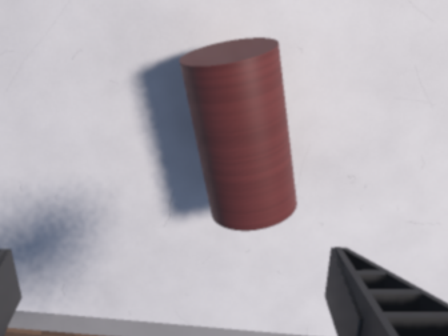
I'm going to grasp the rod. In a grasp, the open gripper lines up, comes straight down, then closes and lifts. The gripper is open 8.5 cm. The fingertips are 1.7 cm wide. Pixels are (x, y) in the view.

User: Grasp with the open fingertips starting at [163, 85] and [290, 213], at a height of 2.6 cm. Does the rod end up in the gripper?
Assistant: No.
